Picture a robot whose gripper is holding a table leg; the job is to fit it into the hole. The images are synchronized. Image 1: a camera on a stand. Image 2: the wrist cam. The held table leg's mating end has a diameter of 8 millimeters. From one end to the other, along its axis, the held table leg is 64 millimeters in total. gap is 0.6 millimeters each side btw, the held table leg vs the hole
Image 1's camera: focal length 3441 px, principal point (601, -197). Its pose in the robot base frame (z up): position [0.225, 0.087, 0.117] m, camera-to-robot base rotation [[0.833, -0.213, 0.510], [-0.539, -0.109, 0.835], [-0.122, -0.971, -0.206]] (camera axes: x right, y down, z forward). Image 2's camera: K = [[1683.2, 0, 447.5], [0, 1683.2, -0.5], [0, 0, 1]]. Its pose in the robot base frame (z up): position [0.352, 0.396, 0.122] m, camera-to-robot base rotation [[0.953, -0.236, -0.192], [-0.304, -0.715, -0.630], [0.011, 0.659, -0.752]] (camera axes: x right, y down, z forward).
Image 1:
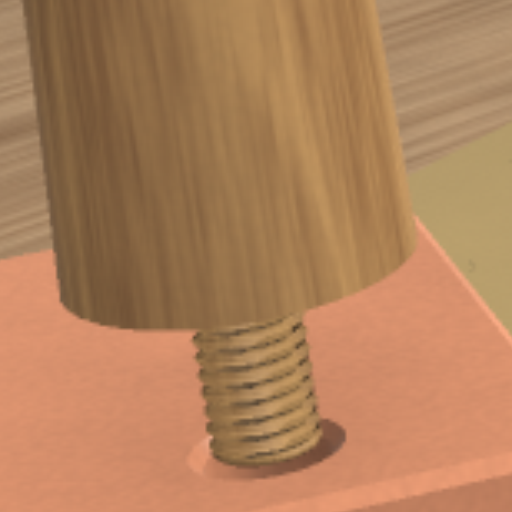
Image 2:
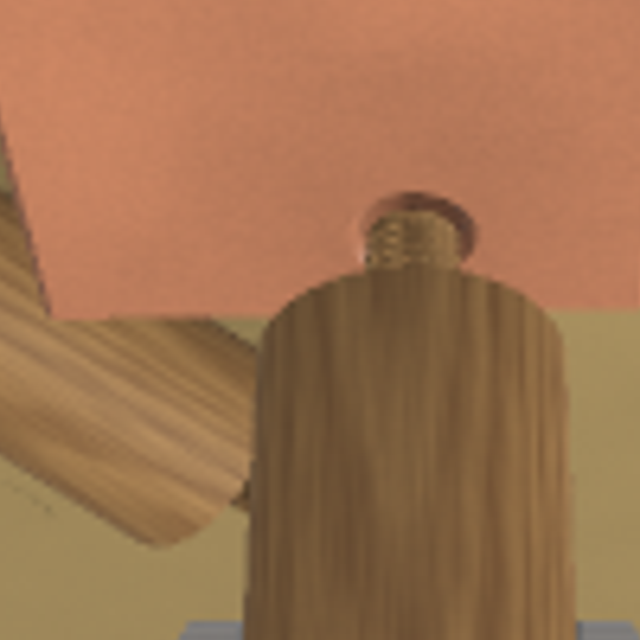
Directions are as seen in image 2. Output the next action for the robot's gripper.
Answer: It's lined up and straight, so guide it straight in.
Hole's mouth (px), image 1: (267, 447)
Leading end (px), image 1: (266, 445)
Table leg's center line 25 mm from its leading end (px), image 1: (213, 98)
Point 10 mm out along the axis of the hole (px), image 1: (246, 310)
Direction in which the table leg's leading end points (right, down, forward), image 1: [0.12, 0.97, 0.21]
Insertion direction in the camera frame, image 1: [0.12, 0.97, 0.21]
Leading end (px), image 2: (412, 237)
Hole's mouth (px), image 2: (412, 236)
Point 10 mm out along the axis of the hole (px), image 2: (411, 331)
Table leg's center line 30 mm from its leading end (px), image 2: (410, 559)
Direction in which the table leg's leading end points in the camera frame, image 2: [-0.01, -0.66, 0.75]
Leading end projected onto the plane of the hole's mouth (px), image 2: (412, 236)
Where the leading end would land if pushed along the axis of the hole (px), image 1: (267, 447)
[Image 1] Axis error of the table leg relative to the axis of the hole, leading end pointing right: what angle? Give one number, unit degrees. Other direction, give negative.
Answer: 0
